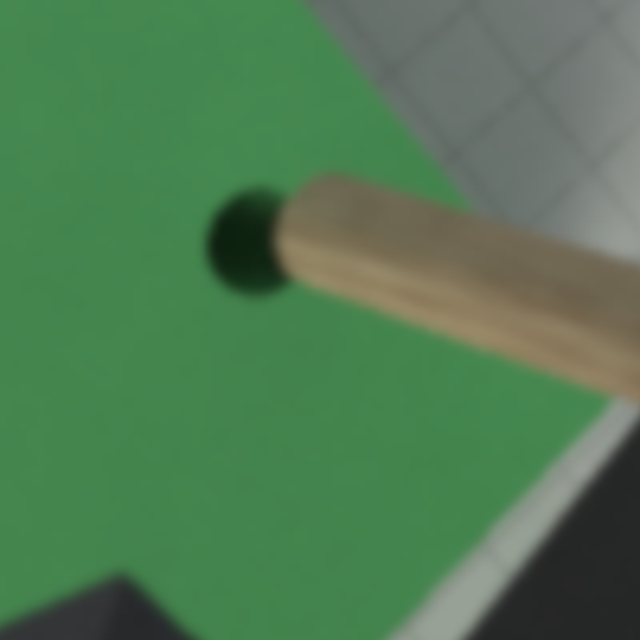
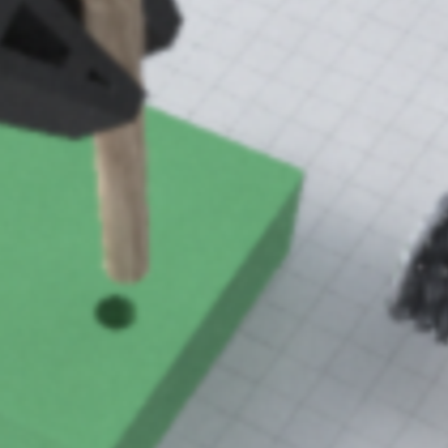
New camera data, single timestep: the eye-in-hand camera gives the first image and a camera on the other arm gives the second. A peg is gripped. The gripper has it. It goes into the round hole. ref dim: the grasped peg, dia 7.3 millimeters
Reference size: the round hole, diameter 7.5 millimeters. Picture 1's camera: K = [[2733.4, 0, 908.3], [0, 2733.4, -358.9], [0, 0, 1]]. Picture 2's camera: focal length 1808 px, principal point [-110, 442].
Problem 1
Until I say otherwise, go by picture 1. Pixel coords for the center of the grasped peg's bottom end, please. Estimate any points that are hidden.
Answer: [327, 229]
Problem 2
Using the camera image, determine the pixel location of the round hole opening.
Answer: [258, 241]
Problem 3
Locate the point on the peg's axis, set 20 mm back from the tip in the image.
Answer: [493, 284]
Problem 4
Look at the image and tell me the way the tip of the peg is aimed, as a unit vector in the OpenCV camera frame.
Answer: [-0.66, 0.00, 0.76]
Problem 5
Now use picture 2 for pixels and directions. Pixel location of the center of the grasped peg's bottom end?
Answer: [127, 264]
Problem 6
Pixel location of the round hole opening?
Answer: [116, 312]
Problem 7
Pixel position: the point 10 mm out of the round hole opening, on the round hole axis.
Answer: [119, 275]
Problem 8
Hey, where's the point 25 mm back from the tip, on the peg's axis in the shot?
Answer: [123, 190]
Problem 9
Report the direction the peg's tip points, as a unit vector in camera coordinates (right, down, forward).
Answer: [0.15, 0.35, 0.92]
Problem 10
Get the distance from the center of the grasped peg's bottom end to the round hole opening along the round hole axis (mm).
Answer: 13.0
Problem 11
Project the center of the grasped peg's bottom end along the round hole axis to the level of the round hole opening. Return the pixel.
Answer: [123, 313]
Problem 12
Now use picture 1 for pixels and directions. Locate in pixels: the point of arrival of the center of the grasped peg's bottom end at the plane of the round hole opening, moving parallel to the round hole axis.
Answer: [266, 226]
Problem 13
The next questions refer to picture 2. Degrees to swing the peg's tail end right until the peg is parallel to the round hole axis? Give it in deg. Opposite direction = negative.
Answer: 4
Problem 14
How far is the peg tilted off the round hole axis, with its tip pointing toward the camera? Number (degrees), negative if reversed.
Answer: -13
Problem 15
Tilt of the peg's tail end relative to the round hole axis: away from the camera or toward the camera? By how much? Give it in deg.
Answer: 13° toward
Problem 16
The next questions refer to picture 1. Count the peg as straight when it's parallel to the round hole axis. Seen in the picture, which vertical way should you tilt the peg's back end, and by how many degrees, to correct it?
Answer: Up, 8°
